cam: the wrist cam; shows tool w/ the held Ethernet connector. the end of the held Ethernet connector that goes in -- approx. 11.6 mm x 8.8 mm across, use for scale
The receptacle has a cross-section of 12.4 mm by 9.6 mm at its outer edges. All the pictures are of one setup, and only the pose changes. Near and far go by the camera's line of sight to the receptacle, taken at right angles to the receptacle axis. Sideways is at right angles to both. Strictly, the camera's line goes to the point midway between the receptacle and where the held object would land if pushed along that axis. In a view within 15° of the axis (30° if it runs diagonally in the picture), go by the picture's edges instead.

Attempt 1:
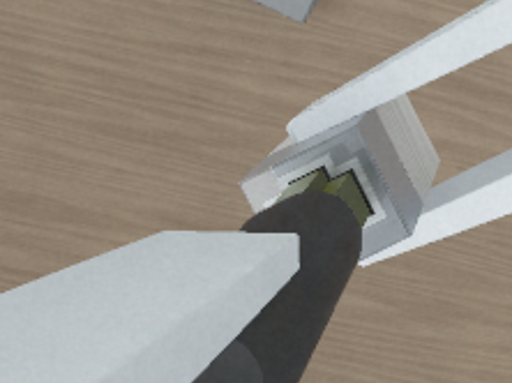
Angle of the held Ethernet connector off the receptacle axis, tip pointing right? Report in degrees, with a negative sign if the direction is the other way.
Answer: 0

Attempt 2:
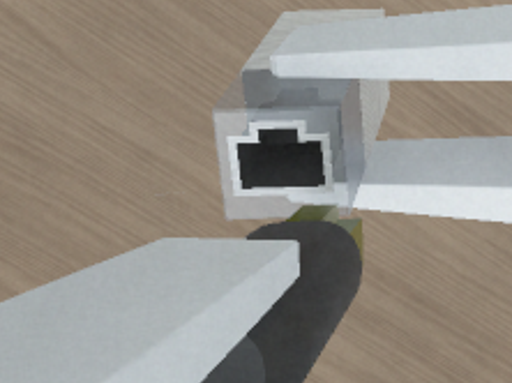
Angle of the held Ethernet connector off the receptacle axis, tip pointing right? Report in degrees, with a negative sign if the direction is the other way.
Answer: 7

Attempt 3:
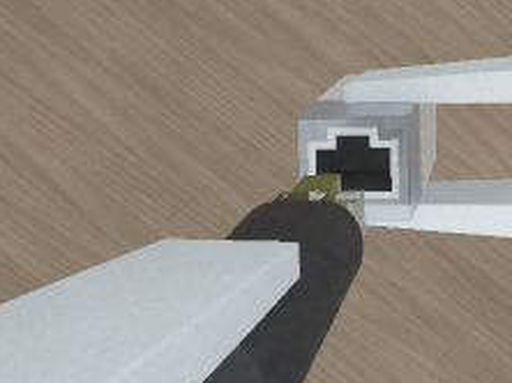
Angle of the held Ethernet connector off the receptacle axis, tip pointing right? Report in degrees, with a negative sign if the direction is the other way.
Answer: 0

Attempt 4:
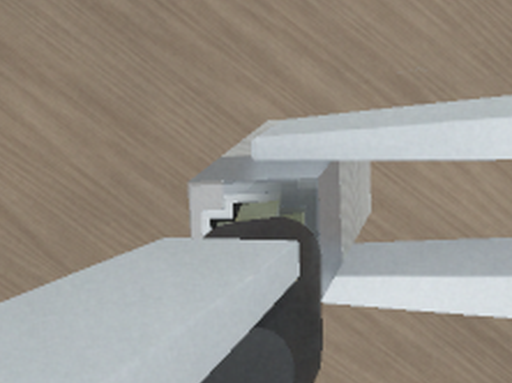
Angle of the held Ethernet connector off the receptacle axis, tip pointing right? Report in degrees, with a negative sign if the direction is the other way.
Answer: -12

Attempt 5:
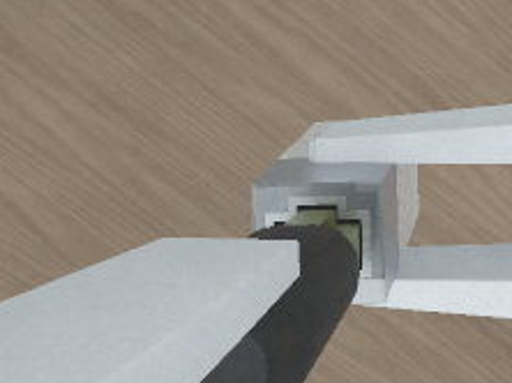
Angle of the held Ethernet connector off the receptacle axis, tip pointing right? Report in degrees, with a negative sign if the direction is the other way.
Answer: -1

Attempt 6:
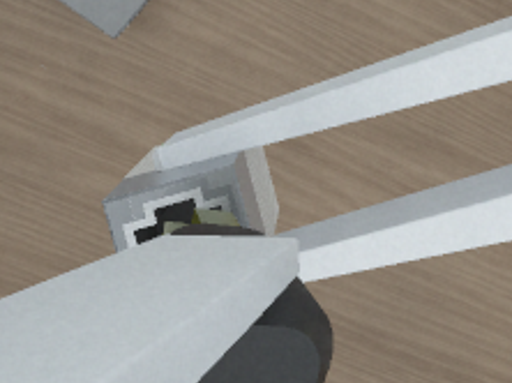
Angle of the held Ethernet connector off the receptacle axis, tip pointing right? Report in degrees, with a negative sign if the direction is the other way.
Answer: -9

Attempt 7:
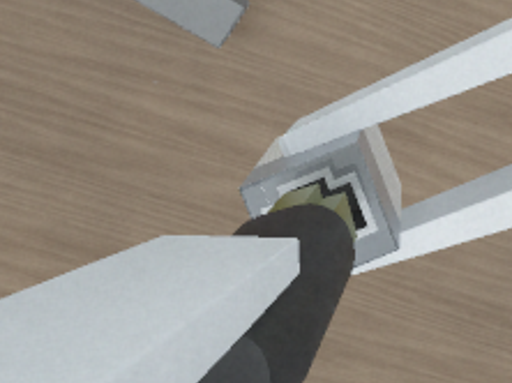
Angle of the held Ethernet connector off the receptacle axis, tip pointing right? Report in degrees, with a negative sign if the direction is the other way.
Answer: 4

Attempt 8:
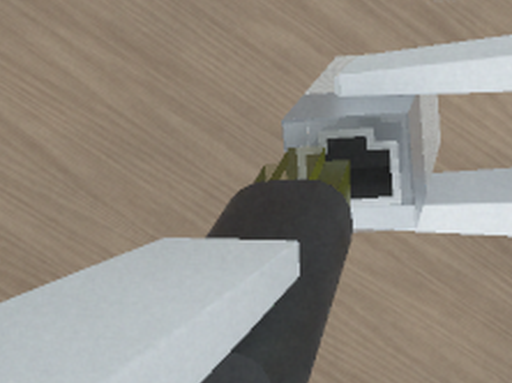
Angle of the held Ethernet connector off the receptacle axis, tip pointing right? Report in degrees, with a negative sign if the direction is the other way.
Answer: -3
